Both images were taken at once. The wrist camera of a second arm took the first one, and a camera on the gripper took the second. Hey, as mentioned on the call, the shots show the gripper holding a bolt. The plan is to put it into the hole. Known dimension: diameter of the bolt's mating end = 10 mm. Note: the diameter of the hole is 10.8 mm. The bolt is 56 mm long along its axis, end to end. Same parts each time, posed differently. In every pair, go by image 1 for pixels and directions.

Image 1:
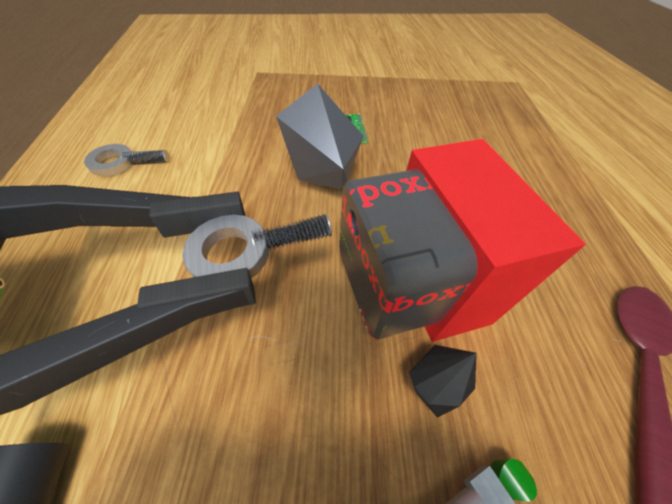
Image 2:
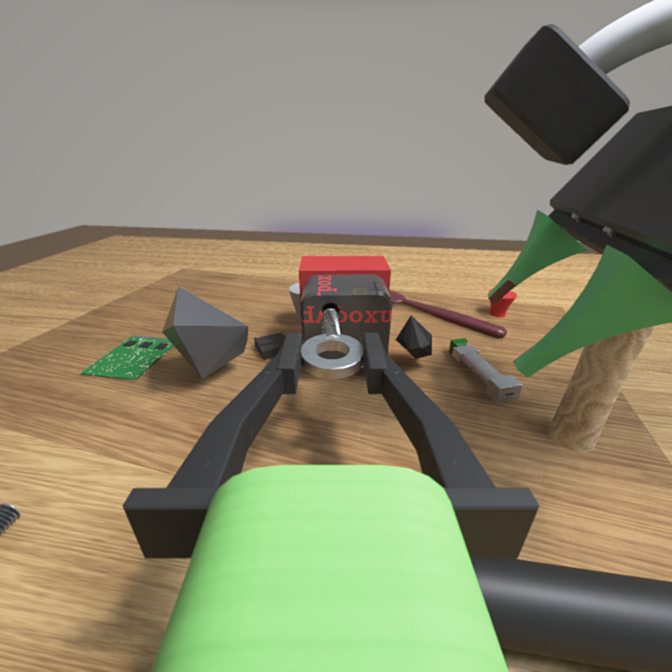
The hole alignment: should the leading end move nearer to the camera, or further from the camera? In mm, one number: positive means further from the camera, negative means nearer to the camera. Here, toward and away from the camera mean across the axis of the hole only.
1.4
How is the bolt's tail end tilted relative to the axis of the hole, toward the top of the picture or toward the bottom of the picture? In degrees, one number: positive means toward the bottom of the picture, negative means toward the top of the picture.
2.5
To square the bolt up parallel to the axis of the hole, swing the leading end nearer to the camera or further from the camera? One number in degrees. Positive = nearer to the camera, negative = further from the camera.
-1.3
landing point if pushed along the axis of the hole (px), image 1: (353, 220)

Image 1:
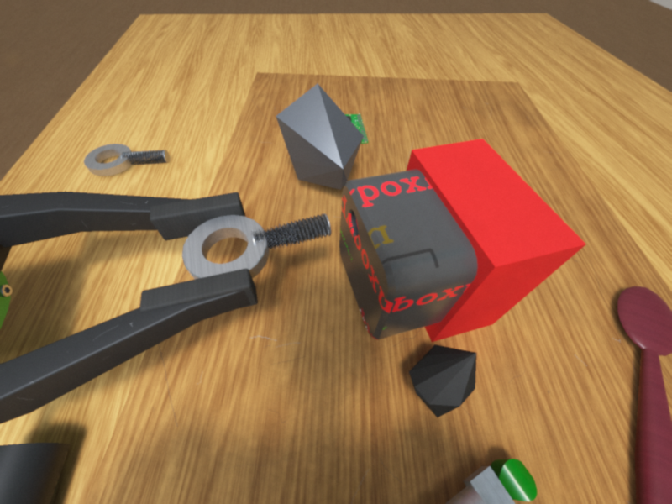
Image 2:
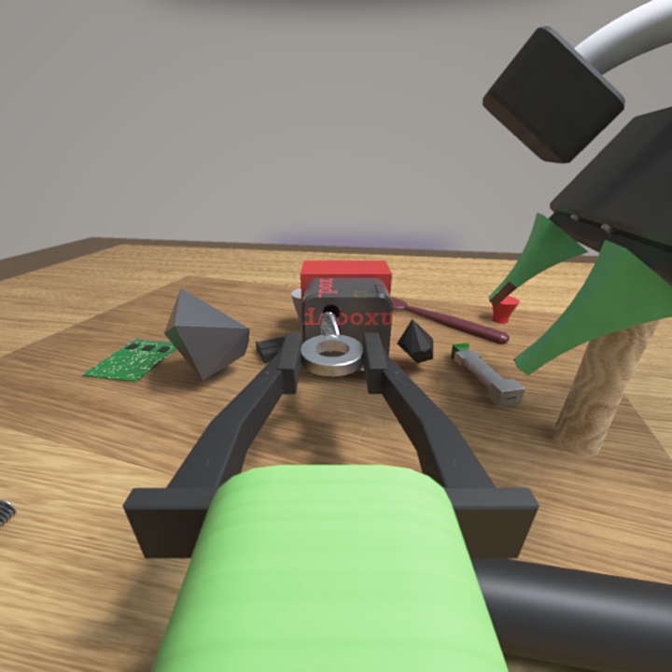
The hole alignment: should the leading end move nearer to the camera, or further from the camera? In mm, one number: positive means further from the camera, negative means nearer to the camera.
-0.6
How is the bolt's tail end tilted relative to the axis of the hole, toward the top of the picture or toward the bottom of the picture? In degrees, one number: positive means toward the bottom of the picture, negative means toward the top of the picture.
2.9
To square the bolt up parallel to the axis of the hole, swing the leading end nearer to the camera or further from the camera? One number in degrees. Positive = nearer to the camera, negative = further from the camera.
2.0
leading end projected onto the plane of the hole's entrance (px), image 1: (352, 219)
